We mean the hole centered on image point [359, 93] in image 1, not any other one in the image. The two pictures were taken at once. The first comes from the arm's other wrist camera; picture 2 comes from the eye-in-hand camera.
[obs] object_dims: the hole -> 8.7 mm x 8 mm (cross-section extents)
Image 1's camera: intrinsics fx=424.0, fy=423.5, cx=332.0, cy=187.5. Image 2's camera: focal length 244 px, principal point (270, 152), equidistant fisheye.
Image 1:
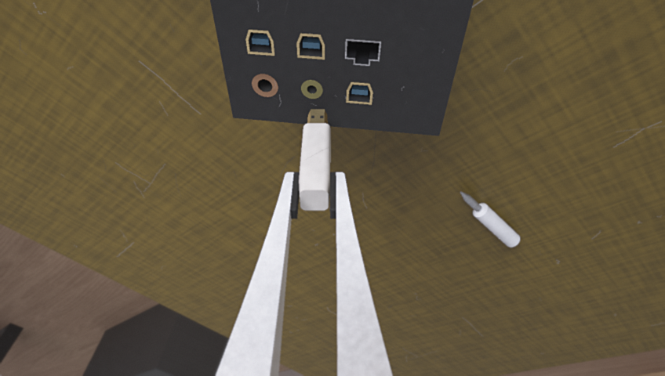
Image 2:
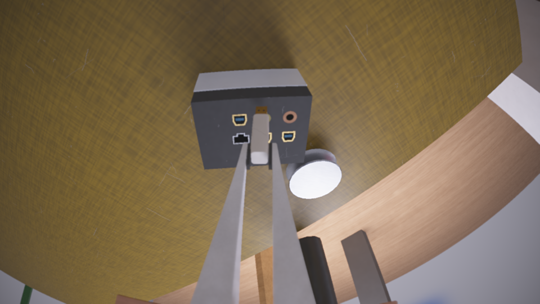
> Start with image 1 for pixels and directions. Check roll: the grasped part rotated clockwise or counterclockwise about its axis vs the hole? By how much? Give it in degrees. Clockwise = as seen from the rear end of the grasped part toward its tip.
Counterclockwise, 1°
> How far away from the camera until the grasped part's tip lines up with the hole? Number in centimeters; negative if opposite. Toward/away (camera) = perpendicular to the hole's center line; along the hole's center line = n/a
-1.20
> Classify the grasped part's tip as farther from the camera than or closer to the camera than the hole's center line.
Farther
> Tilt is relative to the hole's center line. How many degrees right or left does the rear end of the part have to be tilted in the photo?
6° left.
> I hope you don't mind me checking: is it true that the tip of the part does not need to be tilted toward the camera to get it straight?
No
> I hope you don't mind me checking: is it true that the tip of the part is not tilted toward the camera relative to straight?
Yes
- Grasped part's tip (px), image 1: (317, 116)
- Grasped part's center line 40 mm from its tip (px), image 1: (314, 182)
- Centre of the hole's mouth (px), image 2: (239, 120)
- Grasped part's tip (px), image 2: (261, 110)
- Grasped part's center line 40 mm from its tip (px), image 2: (259, 147)
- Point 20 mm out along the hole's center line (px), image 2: (240, 135)
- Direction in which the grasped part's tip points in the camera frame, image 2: [0.00, -0.69, 0.73]
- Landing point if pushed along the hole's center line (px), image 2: (261, 107)
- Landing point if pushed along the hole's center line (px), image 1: (319, 110)
